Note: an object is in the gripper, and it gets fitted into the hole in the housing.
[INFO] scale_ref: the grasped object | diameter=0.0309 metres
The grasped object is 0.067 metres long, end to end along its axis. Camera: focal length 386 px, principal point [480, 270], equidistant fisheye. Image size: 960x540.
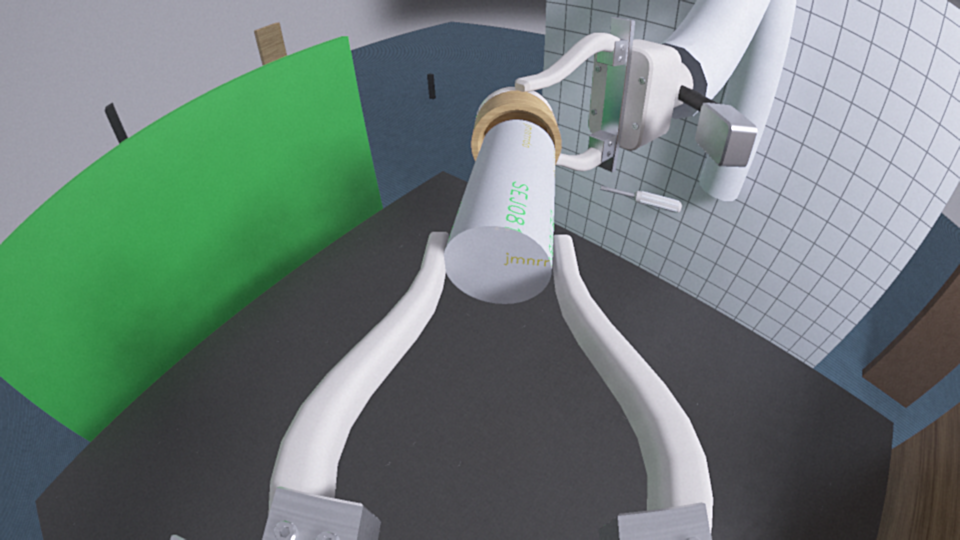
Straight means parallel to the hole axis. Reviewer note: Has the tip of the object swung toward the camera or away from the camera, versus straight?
The tip has swung 4° toward the camera.
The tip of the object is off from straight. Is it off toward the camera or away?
toward
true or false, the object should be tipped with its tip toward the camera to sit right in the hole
false
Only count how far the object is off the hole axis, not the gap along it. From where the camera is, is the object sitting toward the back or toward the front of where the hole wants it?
front
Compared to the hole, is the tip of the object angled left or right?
Right.
